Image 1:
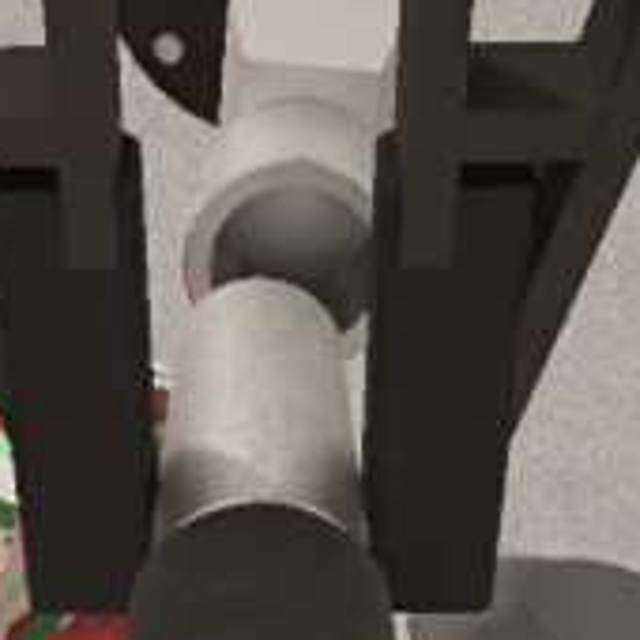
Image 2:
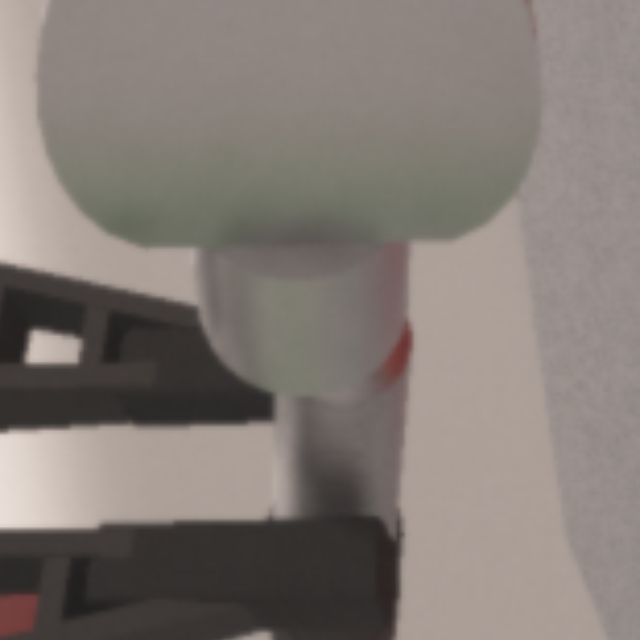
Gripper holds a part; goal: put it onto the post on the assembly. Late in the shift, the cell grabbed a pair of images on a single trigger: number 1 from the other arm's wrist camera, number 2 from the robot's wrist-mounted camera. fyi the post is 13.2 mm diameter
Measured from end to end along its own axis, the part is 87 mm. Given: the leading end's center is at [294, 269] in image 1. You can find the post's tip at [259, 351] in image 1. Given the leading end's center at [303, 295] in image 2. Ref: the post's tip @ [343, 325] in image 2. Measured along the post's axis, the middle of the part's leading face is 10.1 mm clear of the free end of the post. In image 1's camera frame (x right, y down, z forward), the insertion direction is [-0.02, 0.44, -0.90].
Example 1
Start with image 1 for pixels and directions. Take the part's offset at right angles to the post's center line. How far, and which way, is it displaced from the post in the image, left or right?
3 mm right

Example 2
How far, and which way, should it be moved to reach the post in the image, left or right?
3 mm left
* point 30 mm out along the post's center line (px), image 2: [349, 141]

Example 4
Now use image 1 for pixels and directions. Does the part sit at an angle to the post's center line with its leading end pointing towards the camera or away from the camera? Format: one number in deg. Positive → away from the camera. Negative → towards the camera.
+2

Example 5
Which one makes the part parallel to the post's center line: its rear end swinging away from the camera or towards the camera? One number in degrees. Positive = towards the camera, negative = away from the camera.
-2

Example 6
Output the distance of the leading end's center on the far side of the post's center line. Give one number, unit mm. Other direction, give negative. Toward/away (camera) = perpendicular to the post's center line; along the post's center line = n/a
-3
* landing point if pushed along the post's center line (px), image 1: [296, 308]
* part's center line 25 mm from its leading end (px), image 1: [300, 183]
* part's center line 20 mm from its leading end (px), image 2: [296, 177]
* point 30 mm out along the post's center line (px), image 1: [258, 241]

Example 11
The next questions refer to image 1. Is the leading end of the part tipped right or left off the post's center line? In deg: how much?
3° left

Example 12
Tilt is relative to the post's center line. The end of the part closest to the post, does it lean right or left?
It leans left.
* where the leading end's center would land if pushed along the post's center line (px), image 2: [303, 352]
